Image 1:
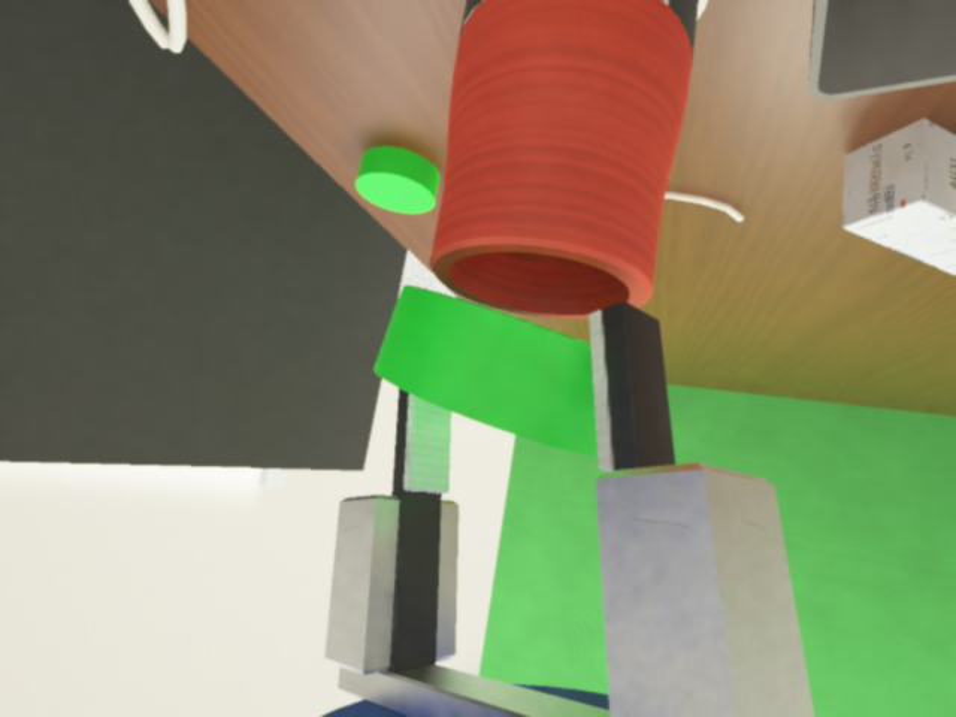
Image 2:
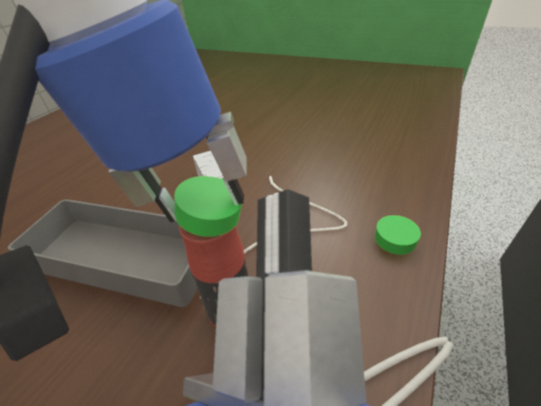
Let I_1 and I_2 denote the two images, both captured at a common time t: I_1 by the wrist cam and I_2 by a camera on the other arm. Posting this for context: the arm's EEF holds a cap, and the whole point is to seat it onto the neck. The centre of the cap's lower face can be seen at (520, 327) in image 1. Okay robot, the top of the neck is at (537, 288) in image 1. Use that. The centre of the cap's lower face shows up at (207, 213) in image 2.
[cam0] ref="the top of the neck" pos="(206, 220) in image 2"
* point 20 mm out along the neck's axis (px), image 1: (522, 386)
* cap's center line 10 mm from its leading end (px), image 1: (504, 374)
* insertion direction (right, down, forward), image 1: [0.16, -0.97, 0.17]
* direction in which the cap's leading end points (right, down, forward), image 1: [0.33, -0.94, -0.03]
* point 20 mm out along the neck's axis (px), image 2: (201, 201)
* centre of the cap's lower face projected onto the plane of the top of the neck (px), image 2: (209, 220)
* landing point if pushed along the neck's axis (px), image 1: (526, 288)

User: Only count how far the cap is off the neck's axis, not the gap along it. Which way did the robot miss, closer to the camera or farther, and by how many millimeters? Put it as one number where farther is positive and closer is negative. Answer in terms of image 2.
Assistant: -1.1 mm

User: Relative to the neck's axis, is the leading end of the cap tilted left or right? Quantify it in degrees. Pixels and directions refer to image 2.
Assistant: 15° left

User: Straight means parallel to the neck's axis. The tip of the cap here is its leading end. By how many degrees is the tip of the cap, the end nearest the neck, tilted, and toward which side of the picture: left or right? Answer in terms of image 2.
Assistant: 15° to the left
